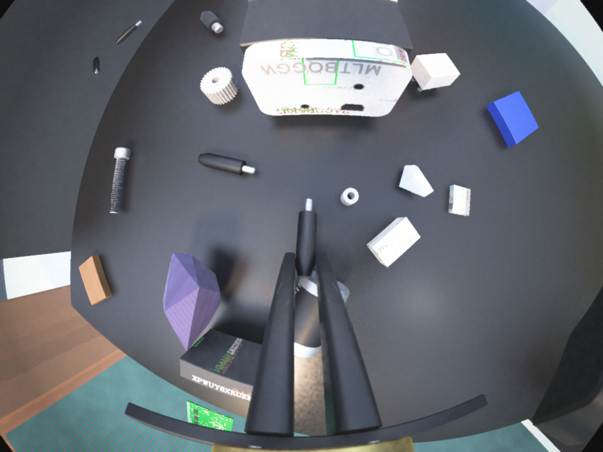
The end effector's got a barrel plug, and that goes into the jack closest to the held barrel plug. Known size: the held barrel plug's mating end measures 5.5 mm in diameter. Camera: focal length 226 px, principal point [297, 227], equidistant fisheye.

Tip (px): [308, 199]
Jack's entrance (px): [305, 106]
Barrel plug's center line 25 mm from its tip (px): [306, 234]
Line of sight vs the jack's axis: 60°
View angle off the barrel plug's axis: 63°
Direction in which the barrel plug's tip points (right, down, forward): [0.07, -0.94, 0.34]
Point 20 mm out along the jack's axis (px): [305, 130]
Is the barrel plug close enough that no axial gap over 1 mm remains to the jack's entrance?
No
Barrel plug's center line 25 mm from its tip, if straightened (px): [308, 236]
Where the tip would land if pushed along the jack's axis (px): [308, 109]
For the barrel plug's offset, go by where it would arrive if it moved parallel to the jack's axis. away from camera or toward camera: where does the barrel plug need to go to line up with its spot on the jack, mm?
toward camera, 4.7 mm
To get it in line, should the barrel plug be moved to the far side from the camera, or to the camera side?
To the camera side, 4.7 mm.
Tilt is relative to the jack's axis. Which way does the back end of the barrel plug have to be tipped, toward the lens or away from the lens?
Away from the lens
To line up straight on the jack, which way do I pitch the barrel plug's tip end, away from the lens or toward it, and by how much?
Toward the lens, 21°
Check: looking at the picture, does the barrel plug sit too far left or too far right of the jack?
Too far right
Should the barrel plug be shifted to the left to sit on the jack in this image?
Yes
